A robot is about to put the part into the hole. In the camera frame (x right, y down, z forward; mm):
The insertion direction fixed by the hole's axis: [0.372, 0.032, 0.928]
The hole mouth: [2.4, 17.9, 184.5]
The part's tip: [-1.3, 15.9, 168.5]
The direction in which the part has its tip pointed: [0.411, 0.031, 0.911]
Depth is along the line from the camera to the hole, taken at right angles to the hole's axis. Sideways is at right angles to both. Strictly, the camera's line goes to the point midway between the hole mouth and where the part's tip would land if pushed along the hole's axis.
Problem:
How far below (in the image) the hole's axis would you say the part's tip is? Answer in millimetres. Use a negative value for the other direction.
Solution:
-1.1
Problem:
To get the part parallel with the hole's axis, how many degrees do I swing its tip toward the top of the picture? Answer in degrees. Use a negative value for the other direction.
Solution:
0
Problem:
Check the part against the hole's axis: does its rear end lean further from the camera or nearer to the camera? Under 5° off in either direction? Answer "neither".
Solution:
neither
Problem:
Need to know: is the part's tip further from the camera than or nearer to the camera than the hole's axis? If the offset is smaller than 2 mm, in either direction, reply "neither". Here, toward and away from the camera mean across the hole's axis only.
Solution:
Nearer
